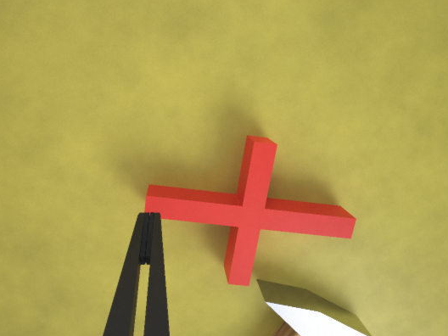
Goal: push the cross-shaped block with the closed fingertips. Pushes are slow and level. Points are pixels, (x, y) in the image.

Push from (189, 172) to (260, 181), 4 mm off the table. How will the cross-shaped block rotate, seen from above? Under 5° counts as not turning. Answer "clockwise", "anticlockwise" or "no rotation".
clockwise

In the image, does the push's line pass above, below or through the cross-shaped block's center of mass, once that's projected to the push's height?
Above it

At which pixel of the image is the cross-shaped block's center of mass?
(247, 211)

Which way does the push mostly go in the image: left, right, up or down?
right
